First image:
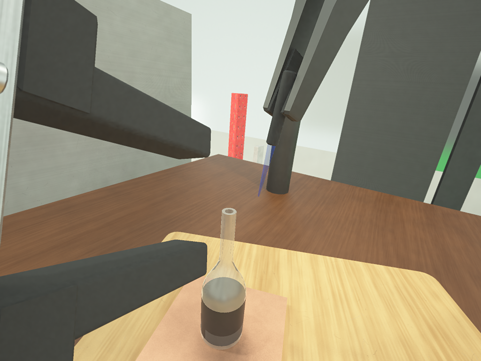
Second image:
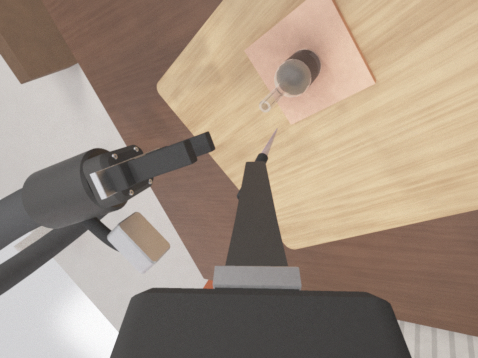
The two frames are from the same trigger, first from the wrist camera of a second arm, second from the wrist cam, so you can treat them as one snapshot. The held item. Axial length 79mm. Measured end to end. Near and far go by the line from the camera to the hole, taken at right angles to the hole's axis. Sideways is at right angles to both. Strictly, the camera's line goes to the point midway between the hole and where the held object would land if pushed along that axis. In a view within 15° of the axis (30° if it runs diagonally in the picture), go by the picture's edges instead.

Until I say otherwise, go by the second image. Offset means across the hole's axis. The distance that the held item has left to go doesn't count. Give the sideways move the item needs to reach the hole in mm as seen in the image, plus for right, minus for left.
-19.3 mm

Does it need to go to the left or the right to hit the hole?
left

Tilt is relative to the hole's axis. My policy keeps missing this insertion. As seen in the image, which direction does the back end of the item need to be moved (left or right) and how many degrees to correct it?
Left, 7.4 degrees
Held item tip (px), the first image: (258, 196)
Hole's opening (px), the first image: (229, 211)
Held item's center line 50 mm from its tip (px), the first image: (277, 123)
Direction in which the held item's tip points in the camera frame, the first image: [-0.20, 0.91, 0.35]
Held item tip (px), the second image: (277, 128)
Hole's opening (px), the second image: (264, 106)
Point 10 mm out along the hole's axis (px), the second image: (259, 111)
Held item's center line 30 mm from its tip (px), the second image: (266, 151)
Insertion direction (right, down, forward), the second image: [0.46, -0.55, 0.70]
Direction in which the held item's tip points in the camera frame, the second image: [0.37, -0.64, 0.67]
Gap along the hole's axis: 12.2 mm
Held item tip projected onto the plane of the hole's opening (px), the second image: (282, 122)
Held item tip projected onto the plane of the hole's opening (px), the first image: (256, 212)

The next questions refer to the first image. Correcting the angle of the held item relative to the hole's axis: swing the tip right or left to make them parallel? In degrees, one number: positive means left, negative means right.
-7.4

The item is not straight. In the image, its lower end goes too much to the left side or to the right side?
left
